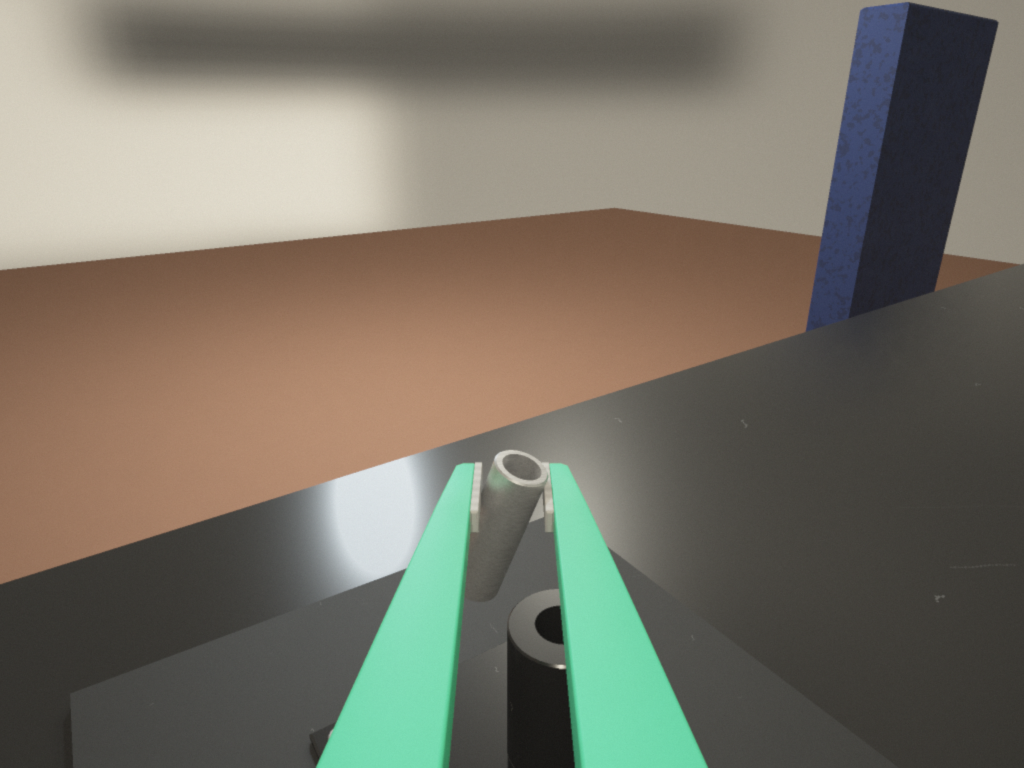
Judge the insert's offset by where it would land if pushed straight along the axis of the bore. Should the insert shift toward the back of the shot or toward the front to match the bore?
Toward the front
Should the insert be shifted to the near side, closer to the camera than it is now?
Yes
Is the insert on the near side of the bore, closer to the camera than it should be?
No
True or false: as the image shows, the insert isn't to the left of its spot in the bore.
False
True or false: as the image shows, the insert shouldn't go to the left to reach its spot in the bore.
True
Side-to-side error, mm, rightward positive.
-18.5 mm
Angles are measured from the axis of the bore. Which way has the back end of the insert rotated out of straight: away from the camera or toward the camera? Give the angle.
Toward the camera, 7°
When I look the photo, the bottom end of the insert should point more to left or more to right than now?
right
